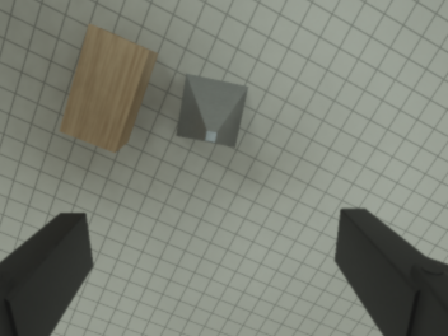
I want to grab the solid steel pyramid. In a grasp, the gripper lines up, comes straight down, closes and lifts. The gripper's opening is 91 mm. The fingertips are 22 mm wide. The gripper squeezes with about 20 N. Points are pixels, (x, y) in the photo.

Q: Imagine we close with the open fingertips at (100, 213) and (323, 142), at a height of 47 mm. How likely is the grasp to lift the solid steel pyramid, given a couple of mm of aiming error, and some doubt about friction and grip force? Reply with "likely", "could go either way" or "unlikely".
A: unlikely
